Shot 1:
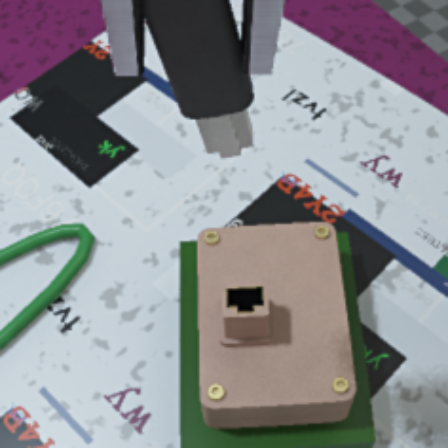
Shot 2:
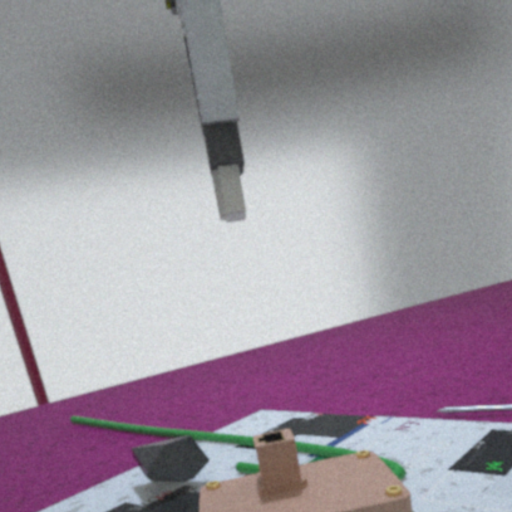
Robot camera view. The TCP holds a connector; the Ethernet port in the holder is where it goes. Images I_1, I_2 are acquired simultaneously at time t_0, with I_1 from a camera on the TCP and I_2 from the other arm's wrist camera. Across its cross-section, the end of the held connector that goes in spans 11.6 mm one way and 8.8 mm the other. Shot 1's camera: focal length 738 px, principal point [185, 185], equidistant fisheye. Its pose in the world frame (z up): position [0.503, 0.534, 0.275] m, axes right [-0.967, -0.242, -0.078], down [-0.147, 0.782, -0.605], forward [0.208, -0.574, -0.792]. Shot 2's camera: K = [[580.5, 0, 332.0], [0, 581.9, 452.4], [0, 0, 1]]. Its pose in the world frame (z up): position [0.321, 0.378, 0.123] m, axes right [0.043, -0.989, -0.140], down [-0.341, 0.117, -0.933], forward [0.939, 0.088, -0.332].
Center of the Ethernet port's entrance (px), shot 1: [245, 297]
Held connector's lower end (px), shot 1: [230, 140]
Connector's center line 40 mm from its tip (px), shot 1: [190, 18]
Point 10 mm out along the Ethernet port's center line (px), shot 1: [244, 282]
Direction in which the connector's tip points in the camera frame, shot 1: [0.25, 0.60, 0.76]
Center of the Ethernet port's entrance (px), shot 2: [273, 437]
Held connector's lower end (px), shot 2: [236, 217]
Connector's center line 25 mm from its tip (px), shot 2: [222, 138]
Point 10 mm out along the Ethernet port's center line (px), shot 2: [268, 412]
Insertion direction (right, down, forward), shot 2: [0.14, 0.93, 0.33]
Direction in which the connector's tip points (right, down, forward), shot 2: [0.16, 0.97, 0.16]
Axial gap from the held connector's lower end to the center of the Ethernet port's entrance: 78.0 mm
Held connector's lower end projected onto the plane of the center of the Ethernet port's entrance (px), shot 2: [275, 434]
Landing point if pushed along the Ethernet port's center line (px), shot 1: [237, 294]

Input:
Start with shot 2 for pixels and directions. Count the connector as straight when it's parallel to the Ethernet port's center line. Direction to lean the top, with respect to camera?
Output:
Toward the camera.

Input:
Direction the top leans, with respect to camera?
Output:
Away from the camera.

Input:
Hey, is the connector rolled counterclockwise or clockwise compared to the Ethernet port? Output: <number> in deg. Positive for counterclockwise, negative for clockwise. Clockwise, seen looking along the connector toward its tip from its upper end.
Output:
0

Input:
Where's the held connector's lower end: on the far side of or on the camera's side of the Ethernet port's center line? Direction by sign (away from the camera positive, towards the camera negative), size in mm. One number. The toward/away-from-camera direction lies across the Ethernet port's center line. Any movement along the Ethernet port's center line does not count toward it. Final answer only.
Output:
2.7

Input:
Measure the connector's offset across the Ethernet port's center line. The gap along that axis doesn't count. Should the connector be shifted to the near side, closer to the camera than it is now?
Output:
Yes
